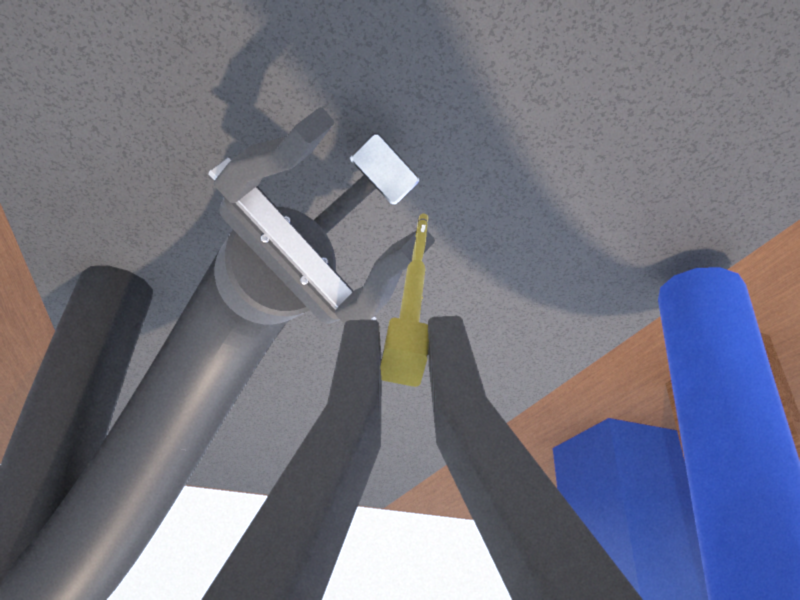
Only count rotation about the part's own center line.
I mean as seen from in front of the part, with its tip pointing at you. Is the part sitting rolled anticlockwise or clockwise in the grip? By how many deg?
anticlockwise, 12°
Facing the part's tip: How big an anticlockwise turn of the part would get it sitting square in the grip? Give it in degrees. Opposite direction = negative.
-12
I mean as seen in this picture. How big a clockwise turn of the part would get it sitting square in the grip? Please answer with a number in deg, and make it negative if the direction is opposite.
-12
